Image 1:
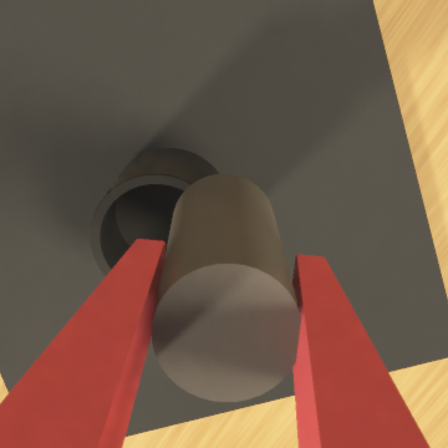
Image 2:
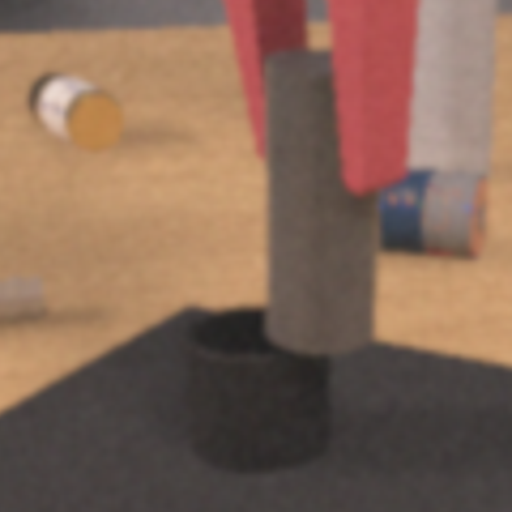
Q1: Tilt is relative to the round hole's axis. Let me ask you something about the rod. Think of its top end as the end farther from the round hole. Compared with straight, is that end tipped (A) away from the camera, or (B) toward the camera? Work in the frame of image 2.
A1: B
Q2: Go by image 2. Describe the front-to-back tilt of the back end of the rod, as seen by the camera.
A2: Leaning toward the camera
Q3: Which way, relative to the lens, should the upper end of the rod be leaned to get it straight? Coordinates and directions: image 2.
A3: Away from the lens
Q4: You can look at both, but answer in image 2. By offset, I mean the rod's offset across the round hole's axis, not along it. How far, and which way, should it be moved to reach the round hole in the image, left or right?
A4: 16.6 mm left
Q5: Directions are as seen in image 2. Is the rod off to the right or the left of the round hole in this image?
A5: The right
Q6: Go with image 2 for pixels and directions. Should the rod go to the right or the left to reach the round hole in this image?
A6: The left
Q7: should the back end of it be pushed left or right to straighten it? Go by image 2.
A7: left
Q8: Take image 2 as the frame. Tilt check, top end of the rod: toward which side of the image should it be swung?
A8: Left
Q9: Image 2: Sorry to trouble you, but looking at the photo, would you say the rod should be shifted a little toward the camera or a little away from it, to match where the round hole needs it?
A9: away
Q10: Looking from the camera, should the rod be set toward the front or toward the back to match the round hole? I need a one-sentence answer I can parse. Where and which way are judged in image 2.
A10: It should be set toward the back.
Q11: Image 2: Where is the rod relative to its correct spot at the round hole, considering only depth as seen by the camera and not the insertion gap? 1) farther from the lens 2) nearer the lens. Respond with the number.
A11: 2
